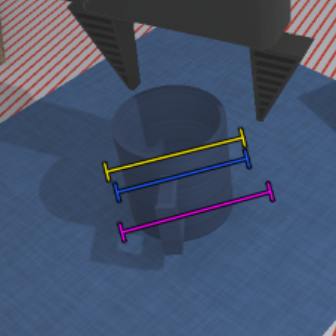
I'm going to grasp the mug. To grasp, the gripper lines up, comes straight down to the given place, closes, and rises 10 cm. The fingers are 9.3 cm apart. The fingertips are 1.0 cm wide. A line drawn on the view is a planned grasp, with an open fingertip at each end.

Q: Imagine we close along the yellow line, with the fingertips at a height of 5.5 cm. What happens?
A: It's held firmly, and lifts cleanly.
